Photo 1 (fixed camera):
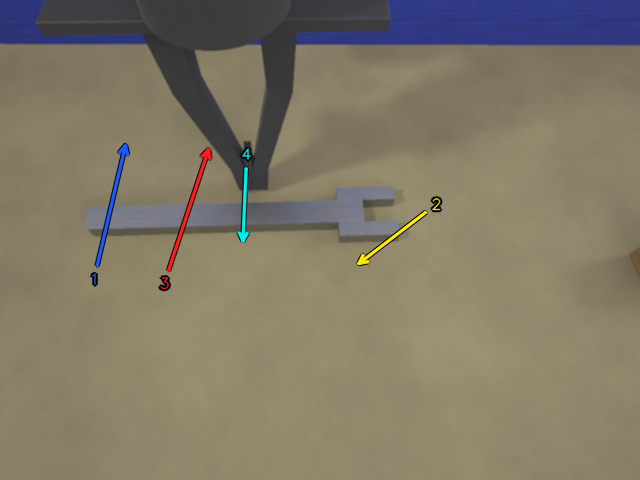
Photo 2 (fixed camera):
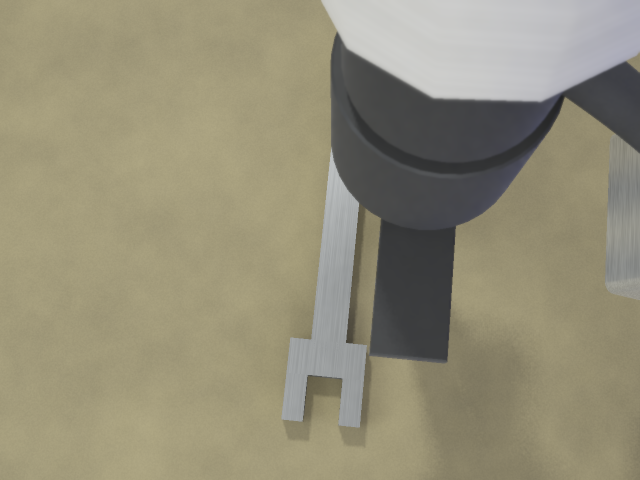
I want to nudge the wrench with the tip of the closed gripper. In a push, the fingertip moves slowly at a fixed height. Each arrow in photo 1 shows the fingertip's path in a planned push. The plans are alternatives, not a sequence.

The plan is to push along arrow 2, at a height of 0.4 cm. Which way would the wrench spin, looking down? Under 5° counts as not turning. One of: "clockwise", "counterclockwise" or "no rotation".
clockwise

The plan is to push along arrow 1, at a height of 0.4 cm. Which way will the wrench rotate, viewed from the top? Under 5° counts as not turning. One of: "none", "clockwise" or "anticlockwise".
clockwise
